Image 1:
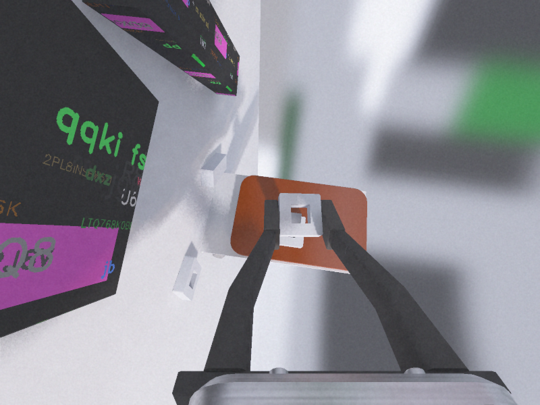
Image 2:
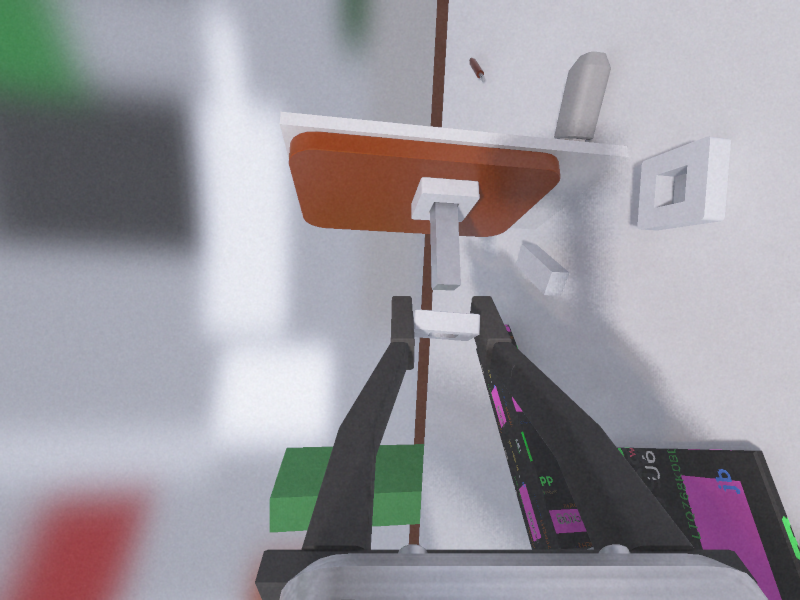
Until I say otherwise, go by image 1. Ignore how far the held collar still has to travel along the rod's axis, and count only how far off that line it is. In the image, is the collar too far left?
No
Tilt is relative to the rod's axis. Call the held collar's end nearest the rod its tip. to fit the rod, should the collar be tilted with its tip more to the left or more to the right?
right
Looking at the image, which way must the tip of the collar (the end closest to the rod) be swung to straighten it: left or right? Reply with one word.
right
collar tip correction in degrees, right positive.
5
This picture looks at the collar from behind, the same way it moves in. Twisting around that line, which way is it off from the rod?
Counterclockwise.
